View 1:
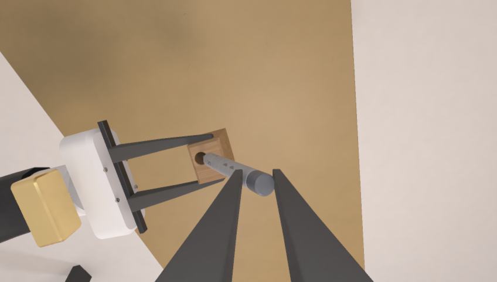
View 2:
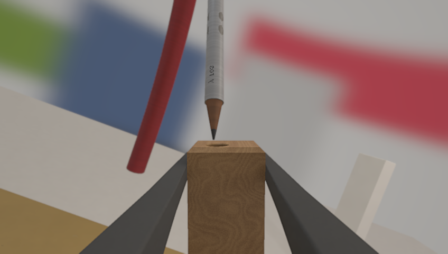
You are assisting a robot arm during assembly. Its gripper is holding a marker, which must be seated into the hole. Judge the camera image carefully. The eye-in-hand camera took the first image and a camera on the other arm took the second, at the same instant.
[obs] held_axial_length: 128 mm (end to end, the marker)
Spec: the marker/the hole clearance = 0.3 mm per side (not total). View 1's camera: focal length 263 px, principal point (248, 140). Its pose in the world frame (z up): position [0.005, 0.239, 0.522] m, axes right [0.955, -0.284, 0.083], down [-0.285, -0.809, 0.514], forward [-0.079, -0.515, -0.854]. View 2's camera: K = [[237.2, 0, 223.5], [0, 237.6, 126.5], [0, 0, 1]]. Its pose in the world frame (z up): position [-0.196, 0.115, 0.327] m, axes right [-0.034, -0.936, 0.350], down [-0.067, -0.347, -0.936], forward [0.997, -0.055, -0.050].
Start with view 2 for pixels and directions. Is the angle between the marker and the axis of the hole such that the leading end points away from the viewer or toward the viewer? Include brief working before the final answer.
If it were straight, the marker would be seen about 83° from end-on
It's seen about 109° from end-on
Its tail end leans 109 - 83 = 26° away from the viewer, so its leading end points toward the viewer
Final answer: Toward
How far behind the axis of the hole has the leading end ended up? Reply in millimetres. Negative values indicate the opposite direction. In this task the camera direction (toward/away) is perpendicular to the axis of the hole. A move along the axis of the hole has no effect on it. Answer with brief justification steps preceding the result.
View 2: leading end at (213, 139), hole at (216, 144)
View 1: leading end at (203, 156), hole at (201, 158)
Let g be the gap along the axis, d the offset away from view 2's camera, and s the offset to the right in view 2
s ≈ -1.8 mm
In view 2 it looks 3.0 mm out along the axis: 0.99 g + 0.14 d = 3.0
In view 1 it looks -2.7 mm out along the axis: 0.33 g - 0.77 d + 0.55 s = -2.7
Solving: g = 2.6 mm, d = 3.3 mm
Final answer: 3.3
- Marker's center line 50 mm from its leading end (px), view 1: (219, 163)
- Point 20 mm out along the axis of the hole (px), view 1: (196, 164)
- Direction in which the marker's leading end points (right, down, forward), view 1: [-0.41, -0.06, 0.91]
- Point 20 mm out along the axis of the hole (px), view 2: (216, 109)
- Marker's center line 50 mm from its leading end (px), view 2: (214, 67)
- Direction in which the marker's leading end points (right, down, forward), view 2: [0.00, 0.92, -0.38]
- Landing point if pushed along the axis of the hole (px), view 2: (213, 144)
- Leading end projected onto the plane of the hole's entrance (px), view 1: (203, 155)
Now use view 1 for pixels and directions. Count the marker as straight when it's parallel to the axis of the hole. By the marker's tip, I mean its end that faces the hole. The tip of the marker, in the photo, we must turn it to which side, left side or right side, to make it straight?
right
